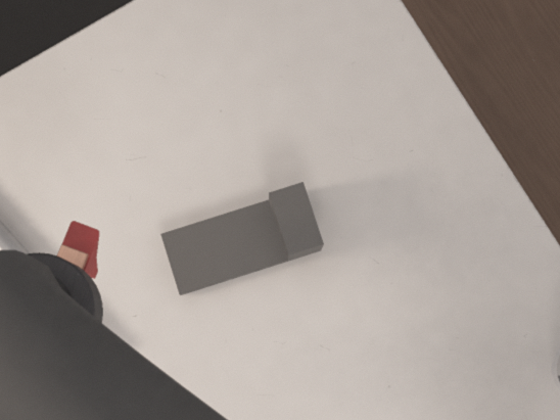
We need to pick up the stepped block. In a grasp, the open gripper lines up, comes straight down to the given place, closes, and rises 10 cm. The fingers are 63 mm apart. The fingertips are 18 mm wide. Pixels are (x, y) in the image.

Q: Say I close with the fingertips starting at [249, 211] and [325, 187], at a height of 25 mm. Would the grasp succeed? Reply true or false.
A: true
